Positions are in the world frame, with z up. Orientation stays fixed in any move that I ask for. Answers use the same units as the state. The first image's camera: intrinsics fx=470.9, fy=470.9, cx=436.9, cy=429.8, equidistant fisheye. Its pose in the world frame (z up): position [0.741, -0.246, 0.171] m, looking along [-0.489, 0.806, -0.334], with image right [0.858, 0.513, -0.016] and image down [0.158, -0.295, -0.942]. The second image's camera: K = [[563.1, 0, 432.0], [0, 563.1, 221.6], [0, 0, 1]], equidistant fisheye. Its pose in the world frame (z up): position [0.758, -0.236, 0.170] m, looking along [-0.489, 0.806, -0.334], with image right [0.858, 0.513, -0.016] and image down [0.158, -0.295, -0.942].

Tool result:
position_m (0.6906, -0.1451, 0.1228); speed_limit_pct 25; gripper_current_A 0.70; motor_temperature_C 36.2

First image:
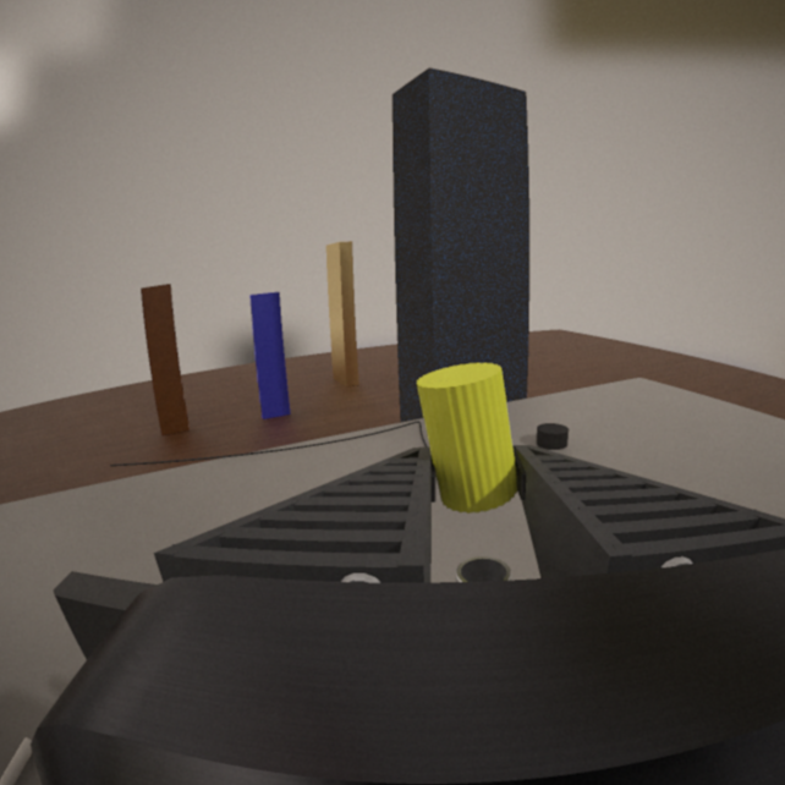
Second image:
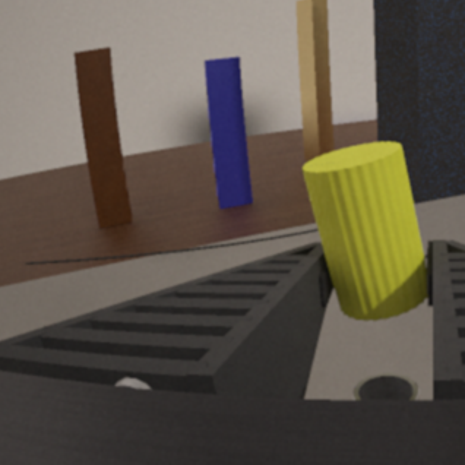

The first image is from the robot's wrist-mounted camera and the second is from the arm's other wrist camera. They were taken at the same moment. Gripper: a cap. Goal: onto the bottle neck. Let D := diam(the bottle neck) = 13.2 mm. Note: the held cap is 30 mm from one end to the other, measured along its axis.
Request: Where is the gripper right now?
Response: (0.6906, -0.1451, 0.1228)

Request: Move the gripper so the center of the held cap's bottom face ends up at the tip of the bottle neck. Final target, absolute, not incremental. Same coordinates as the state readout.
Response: (0.6979, -0.1565, 0.1088)

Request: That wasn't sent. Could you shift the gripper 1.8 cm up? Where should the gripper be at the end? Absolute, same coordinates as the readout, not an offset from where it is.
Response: (0.6906, -0.1451, 0.1408)
